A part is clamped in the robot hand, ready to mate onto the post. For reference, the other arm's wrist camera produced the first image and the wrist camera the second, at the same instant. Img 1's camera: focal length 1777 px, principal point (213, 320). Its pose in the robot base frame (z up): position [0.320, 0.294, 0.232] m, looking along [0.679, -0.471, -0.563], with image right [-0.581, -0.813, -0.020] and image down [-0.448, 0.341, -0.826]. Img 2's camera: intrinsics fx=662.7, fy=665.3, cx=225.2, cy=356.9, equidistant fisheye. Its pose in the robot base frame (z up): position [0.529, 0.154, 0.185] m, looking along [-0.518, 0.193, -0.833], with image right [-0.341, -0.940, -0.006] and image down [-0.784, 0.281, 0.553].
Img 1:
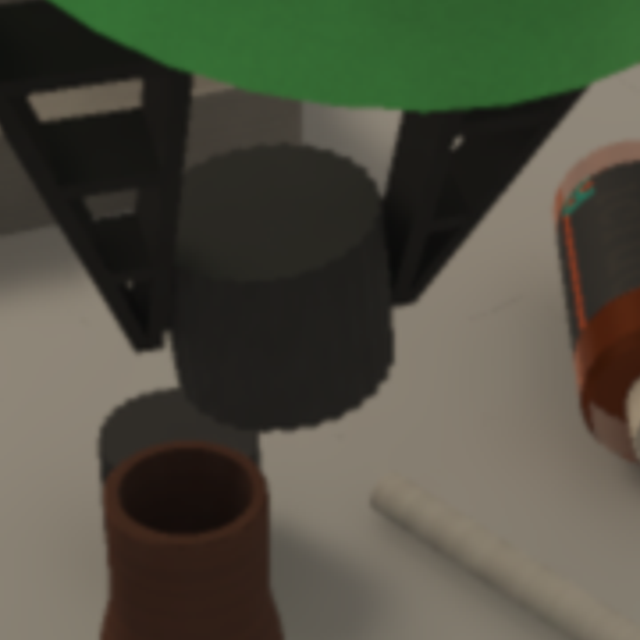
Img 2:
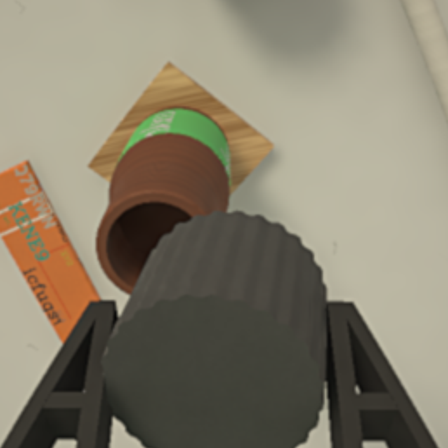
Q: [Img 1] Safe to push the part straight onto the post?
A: Not yet. Swing the part's back end 7 deg right and 5 deg to the far side, pivoting on its leading end. Shift the part 14.3 mm left and 4.5 mm to the near side. Then push it straight on.
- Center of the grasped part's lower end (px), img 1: (285, 357)
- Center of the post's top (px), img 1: (185, 490)
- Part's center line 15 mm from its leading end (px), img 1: (272, 272)
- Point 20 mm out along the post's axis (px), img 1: (181, 377)
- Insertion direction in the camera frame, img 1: [0.02, 0.83, 0.56]
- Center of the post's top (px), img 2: (155, 249)
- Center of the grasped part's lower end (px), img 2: (234, 295)
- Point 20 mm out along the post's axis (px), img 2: (144, 298)
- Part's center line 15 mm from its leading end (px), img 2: (221, 348)
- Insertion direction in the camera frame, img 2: [0.01, -0.55, 0.83]
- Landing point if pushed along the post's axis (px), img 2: (233, 246)
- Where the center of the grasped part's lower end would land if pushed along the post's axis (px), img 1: (284, 468)
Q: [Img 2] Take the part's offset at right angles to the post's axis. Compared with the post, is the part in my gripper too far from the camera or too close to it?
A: It's too close to the camera.
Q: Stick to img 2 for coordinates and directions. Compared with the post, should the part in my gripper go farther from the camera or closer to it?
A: It should go farther from the camera.
